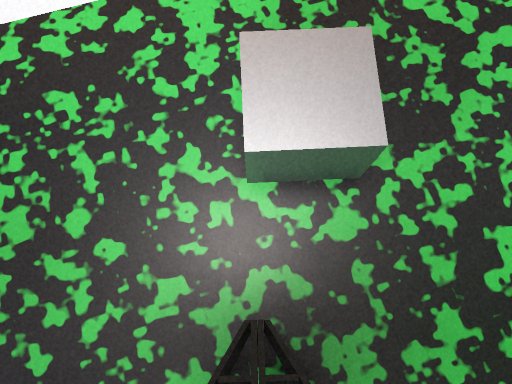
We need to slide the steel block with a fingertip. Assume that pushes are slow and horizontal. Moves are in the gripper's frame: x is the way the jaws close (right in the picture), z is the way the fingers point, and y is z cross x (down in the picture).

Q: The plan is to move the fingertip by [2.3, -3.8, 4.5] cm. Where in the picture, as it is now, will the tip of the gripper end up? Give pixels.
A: [327, 122]

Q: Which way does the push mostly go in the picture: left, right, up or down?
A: up

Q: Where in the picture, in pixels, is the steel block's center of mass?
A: [304, 110]

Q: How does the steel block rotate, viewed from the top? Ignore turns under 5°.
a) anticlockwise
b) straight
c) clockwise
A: a
